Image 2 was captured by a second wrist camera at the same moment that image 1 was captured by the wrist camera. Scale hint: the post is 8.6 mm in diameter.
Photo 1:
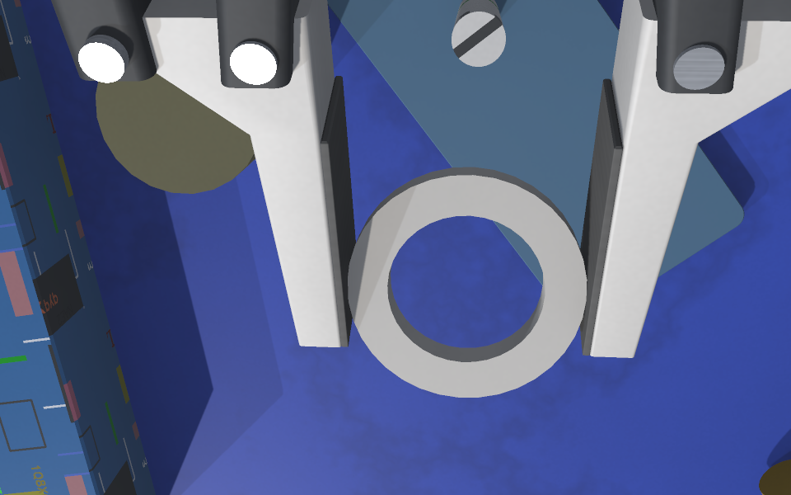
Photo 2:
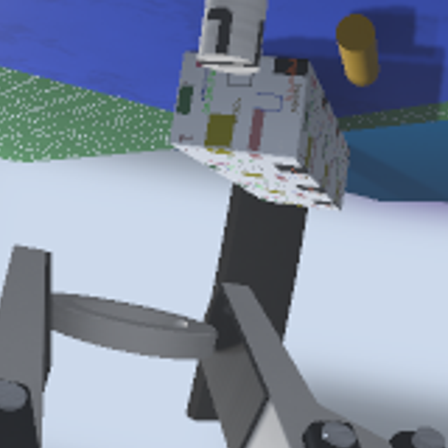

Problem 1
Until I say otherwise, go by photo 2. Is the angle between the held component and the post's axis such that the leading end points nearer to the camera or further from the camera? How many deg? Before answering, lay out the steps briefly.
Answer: If it were straight, the held component would be seen about 96° from end-on
It's seen about 97° from end-on
Its rear end leans 97 - 96 = 1° further from the camera, so its leading end points nearer to the camera
Final answer: 1° nearer

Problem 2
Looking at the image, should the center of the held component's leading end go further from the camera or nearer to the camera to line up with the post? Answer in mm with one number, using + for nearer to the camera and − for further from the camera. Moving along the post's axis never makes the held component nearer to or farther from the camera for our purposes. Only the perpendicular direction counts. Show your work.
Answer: Leading end at [130, 312], post at [228, 64]
Gap along the axis ≈ 37.7 mm
Pushed straight on, it lands at [172, 95]
Its miss has a component of 39.6 px further from the camera
Scale that way ≈ 1.54 px/mm
Offset = 39.6 / 1.54 = 25.7 mm
Final answer: 25.7

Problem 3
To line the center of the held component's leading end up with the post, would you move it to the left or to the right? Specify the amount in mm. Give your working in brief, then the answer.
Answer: Leading end at [130, 312], post at [228, 64]
Gap along the axis ≈ 37.7 mm
Pushed straight on, it lands at [172, 95]
Its miss has a component of 49.9 px to the left
Scale that way ≈ 6.42 px/mm
Offset = 49.9 / 6.42 = 7.8 mm
Final answer: 7.8 mm right
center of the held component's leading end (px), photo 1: [466, 278]
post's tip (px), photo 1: [478, 39]
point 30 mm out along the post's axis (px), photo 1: [478, 62]
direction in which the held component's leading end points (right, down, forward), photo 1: [0.10, -0.32, 0.94]
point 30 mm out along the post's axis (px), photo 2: [190, 284]
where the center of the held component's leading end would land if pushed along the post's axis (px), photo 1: [468, 202]

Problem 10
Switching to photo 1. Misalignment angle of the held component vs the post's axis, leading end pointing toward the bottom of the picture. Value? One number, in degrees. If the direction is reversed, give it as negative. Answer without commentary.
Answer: -1
